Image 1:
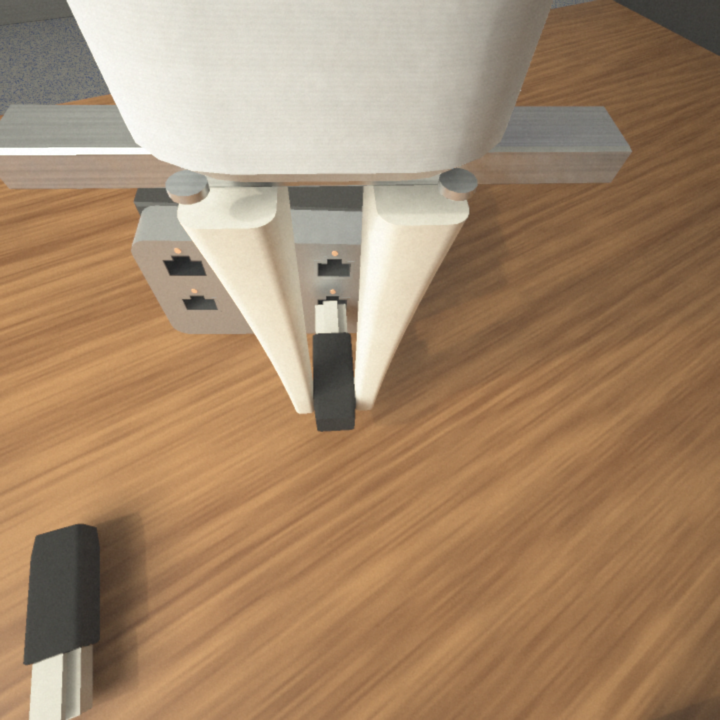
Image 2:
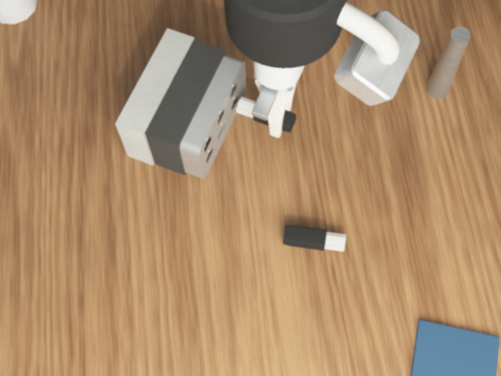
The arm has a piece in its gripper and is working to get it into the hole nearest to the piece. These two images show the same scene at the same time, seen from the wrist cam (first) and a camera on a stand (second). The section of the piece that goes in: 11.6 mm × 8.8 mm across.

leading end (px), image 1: (330, 309)
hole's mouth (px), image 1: (332, 304)
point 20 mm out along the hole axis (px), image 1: (334, 347)
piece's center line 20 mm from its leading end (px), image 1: (332, 353)
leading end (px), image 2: (238, 104)
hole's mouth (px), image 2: (234, 103)
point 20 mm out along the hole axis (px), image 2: (256, 111)
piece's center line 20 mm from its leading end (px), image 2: (261, 112)
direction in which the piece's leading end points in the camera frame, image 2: [-0.93, -0.34, 0.17]
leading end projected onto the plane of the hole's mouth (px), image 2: (233, 102)
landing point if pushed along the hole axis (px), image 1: (330, 300)

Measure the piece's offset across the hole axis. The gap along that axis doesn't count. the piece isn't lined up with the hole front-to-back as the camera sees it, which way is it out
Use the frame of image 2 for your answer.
forward, toward the camera

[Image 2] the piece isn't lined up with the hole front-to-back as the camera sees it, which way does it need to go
back, away from the camera

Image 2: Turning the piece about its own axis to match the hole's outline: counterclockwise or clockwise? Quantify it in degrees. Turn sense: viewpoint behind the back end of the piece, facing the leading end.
clockwise, 3°
